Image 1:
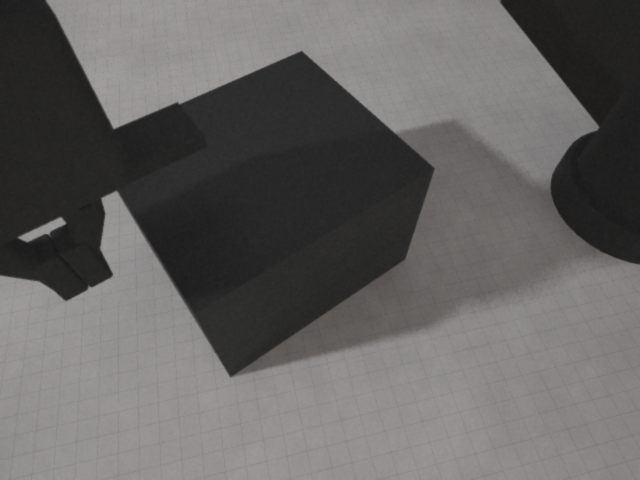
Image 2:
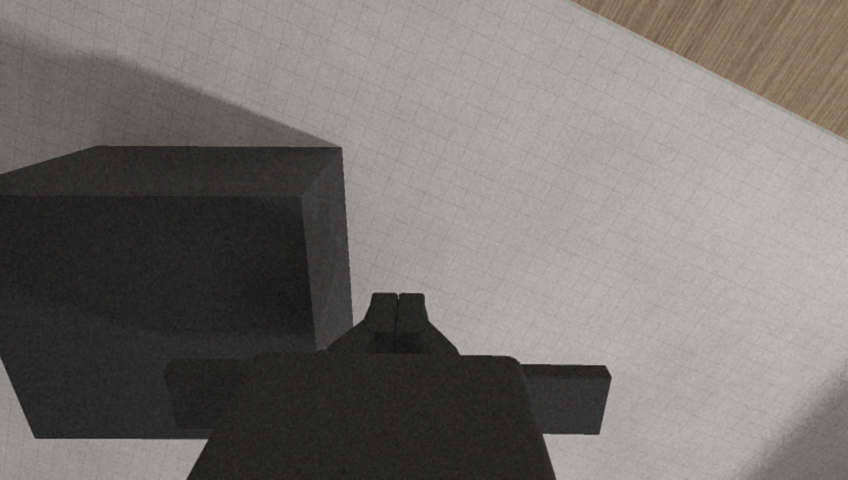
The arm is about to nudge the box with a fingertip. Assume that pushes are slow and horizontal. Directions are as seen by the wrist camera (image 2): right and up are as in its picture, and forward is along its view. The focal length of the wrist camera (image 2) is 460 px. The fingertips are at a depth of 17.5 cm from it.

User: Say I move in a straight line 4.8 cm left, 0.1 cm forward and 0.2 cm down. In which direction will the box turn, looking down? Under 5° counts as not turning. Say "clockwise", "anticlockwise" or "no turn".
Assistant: no turn

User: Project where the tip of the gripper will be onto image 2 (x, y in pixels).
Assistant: (273, 310)

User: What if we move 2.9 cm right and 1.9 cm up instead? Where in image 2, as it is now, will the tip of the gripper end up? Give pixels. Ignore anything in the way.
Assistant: (475, 255)

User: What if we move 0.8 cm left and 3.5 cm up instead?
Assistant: (377, 214)

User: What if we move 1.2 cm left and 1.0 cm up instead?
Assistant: (366, 281)

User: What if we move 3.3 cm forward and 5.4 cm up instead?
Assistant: (402, 176)

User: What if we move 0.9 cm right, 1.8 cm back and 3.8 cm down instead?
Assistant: (421, 426)
